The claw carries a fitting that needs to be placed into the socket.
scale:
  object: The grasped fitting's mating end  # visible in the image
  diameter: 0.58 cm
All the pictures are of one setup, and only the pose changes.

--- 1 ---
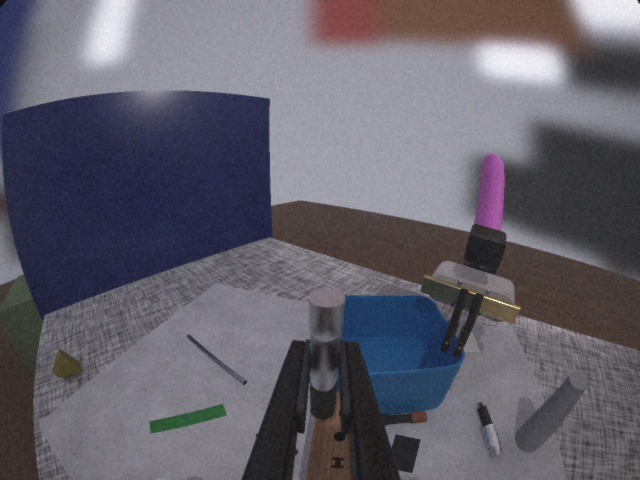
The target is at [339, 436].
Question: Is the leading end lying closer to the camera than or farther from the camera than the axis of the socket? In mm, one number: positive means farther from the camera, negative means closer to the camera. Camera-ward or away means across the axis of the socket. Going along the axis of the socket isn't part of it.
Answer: 4

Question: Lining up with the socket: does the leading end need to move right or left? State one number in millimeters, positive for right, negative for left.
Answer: 9

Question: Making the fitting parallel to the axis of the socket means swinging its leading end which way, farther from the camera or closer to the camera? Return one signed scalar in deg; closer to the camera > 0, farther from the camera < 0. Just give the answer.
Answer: 0.0
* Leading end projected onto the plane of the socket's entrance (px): [322, 429]

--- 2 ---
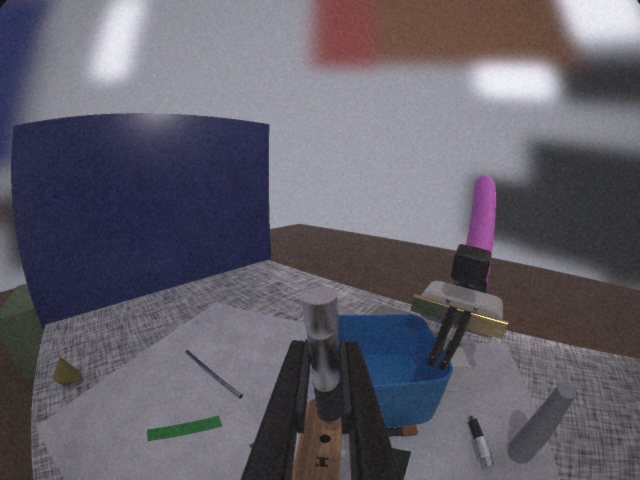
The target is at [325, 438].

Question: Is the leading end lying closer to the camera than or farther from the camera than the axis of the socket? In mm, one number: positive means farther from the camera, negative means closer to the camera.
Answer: -3

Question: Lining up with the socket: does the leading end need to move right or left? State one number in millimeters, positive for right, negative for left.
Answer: -2

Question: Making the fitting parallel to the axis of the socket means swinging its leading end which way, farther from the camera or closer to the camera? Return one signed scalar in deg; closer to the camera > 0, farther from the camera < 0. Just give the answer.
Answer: 3.3
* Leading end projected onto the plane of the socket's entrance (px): [329, 443]

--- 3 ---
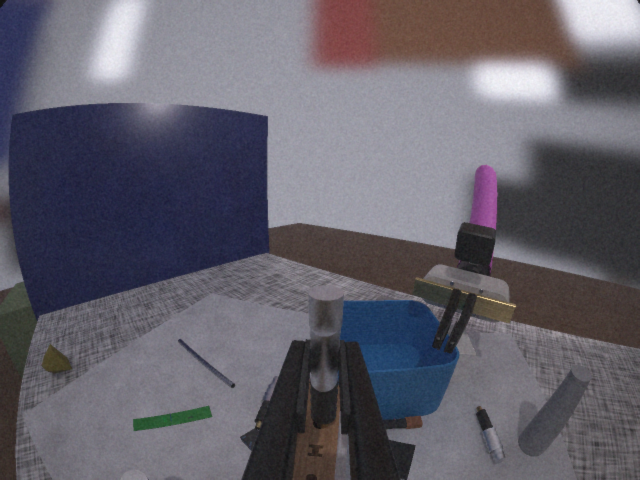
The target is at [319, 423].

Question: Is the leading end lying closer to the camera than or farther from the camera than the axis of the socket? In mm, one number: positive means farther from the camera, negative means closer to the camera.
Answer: 0

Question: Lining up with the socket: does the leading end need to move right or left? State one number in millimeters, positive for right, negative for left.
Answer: -2

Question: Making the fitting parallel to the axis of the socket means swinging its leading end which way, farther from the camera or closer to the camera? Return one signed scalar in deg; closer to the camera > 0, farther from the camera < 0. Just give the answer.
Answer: 0.0
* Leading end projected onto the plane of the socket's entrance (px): [323, 423]

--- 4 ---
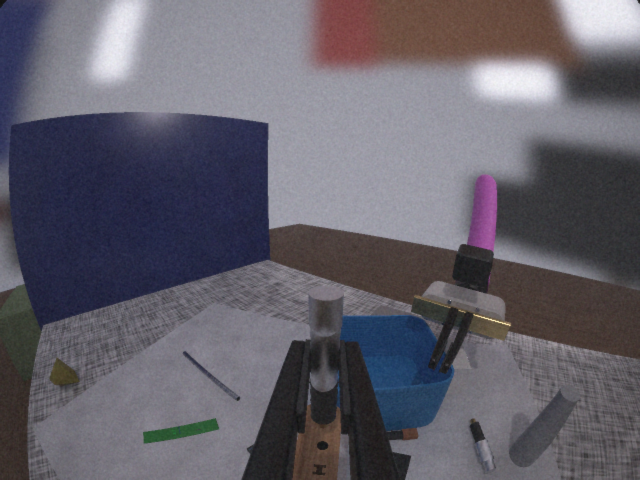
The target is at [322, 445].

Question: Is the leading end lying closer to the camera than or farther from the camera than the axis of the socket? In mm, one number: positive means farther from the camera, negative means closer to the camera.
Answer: 0

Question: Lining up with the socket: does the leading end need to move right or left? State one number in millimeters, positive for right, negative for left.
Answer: 0

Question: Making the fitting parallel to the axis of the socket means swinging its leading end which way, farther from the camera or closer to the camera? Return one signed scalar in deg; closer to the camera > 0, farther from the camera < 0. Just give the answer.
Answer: 0.0
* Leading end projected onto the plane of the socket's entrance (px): [322, 445]

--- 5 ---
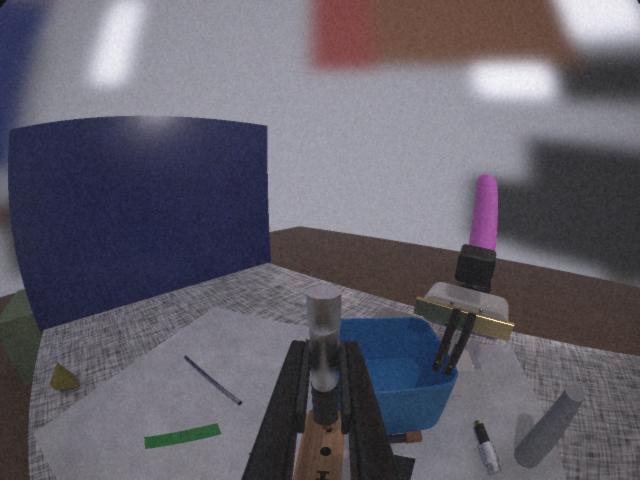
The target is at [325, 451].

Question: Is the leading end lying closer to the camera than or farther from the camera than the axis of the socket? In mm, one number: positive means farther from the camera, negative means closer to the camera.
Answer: 3

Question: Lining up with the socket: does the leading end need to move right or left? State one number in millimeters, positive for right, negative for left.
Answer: 0

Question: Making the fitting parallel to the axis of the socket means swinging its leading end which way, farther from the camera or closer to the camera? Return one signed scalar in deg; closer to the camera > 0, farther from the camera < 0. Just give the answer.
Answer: -0.6
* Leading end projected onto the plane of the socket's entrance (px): [325, 447]

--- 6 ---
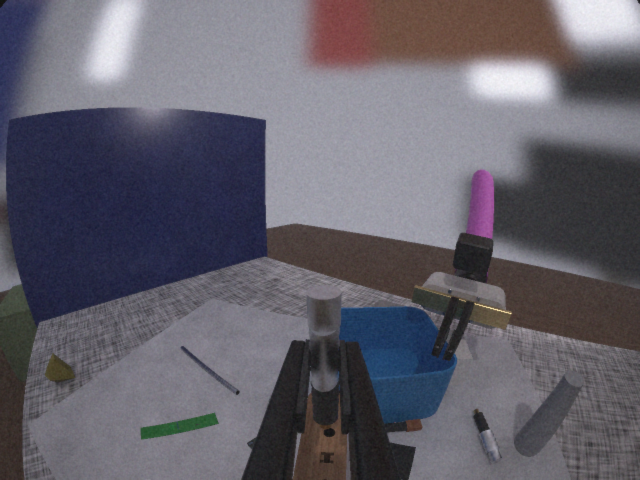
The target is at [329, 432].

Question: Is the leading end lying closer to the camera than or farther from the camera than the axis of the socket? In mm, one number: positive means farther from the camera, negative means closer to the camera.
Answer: -3

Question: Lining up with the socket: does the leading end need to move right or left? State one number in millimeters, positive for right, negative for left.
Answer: 2

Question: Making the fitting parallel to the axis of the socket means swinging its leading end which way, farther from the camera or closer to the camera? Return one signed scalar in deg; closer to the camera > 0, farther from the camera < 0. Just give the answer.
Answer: -0.8
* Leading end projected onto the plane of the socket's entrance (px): [325, 436]

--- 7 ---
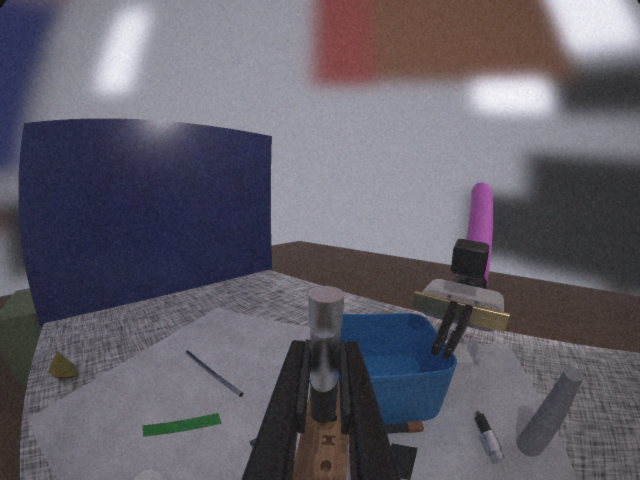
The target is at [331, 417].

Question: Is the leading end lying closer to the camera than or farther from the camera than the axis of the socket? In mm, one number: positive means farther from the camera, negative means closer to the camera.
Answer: -10

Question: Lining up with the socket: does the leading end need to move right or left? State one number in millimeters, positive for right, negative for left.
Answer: 4

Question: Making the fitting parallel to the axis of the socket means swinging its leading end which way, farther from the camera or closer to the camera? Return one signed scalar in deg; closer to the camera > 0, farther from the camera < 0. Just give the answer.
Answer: 5.8
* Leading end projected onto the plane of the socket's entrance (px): [322, 431]

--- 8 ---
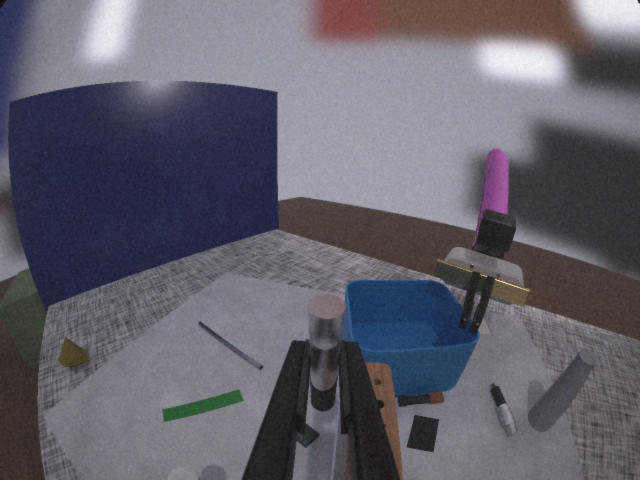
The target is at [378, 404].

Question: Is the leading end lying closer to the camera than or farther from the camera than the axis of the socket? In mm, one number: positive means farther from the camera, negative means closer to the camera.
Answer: -7

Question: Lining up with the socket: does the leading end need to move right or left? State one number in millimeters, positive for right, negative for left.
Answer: 27

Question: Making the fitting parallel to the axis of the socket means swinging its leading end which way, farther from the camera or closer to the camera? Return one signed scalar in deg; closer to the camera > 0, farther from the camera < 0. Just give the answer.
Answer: 7.2
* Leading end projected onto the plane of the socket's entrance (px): [322, 407]
